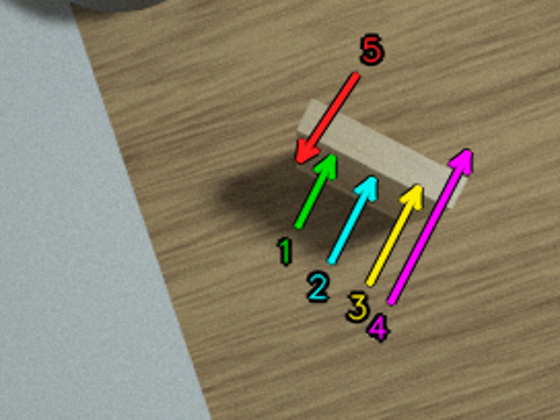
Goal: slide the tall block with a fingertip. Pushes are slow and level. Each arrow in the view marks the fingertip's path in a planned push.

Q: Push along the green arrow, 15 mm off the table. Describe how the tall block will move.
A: It slides, and turns clockwise by about 20° (seen from above).
